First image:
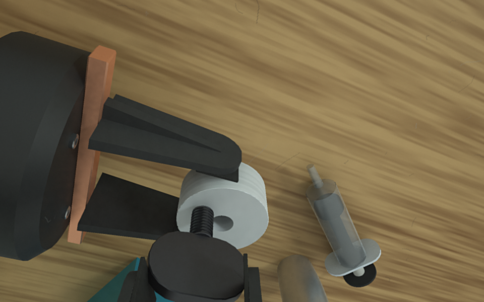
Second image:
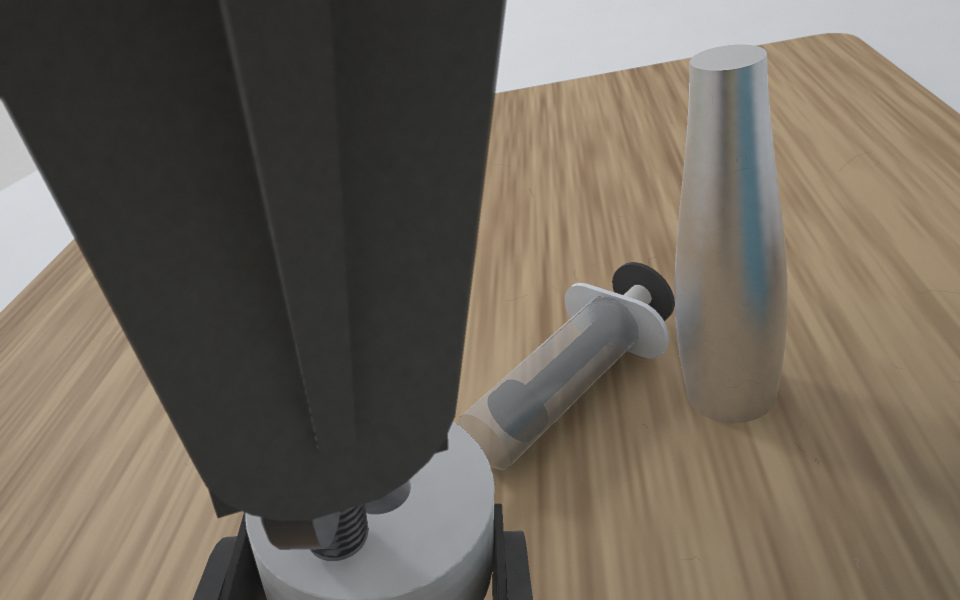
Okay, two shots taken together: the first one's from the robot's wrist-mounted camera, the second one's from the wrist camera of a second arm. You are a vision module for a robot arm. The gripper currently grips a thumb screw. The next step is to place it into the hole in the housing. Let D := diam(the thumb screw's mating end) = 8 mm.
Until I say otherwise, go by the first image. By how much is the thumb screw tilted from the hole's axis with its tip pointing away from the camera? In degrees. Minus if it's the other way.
0

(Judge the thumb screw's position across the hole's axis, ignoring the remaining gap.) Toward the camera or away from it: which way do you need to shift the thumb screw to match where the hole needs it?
Away

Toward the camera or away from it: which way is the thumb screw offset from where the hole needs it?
Toward

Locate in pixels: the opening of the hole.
(221, 223)

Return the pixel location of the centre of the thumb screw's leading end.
(202, 212)

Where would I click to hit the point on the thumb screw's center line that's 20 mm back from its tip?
(198, 260)

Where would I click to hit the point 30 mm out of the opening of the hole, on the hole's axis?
(219, 298)

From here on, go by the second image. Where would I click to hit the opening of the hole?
(379, 488)

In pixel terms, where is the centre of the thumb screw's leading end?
(337, 535)

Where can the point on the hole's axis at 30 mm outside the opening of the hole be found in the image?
(358, 313)

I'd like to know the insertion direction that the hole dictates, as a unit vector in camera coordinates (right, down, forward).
[0.00, 0.82, 0.58]

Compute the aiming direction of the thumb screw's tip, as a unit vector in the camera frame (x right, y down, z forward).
[0.00, 0.82, 0.58]

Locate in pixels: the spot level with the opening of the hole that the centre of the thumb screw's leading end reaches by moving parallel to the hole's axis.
(338, 541)

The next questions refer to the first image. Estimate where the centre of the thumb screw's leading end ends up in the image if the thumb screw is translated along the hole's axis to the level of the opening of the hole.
(203, 210)

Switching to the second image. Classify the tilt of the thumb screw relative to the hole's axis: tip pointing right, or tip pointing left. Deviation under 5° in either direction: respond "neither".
neither
